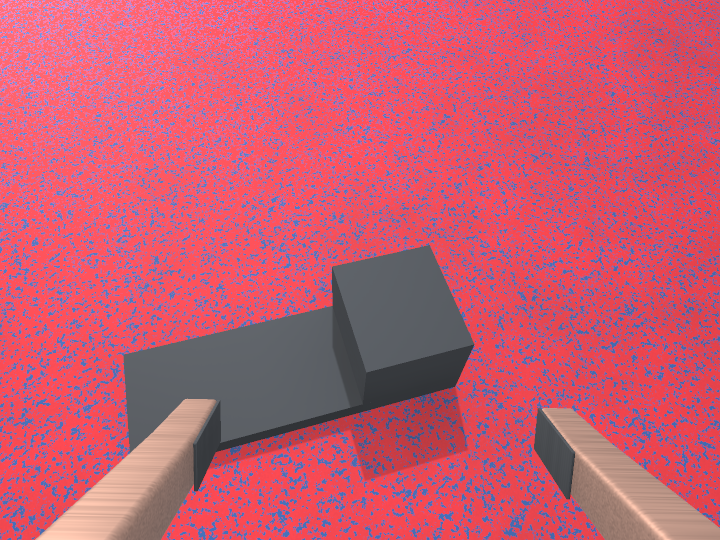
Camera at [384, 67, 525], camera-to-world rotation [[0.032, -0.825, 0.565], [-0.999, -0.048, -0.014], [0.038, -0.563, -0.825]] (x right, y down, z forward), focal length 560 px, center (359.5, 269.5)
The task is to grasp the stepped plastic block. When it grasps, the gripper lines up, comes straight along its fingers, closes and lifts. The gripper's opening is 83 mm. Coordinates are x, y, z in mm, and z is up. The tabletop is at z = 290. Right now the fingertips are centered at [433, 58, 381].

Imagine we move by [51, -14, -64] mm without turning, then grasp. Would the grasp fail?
No.

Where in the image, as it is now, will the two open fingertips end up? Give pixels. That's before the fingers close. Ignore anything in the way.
[303, 353] and [505, 359]

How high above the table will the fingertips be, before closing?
26 mm

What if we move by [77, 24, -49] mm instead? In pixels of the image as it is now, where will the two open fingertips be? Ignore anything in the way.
[213, 274] and [414, 280]

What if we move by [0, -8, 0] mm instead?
[250, 421] and [564, 429]
